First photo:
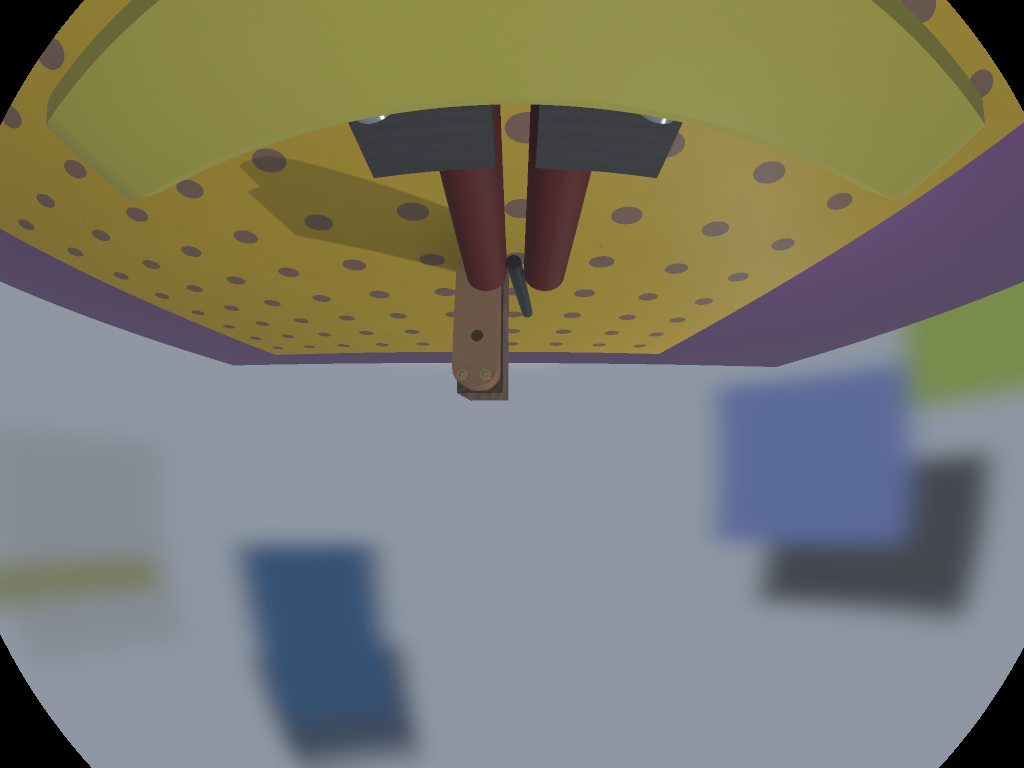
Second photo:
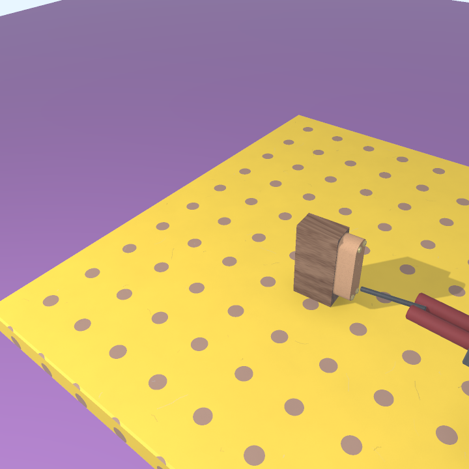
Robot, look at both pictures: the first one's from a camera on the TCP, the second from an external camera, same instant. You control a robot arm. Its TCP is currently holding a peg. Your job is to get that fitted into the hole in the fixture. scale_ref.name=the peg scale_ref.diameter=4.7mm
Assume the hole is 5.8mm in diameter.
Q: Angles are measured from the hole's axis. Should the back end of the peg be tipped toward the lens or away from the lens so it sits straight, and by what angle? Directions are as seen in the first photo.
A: Away from the lens, 3°
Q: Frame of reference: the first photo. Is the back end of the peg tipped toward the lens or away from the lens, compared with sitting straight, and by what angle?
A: Toward the lens, 3°
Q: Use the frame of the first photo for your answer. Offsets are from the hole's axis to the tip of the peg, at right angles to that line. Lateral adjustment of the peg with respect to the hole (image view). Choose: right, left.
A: Left
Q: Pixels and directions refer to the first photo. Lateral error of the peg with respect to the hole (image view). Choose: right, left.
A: Right
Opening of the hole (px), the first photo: (477, 335)
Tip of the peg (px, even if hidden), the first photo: (527, 312)
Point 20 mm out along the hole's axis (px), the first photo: (469, 323)
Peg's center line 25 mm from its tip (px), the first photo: (522, 295)
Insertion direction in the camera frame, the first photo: [0.05, 0.15, 0.99]
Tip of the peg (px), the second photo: (360, 288)
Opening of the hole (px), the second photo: (358, 262)
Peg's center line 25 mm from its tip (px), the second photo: (388, 297)
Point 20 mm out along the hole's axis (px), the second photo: (378, 270)
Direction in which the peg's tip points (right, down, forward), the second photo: [-0.84, -0.25, 0.48]
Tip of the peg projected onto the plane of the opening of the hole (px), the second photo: (346, 282)
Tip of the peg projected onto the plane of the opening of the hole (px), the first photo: (527, 322)
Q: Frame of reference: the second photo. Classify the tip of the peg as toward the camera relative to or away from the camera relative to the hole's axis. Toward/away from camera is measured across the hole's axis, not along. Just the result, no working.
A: Toward
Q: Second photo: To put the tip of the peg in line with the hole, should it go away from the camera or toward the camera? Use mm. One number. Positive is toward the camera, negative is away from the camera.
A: -14
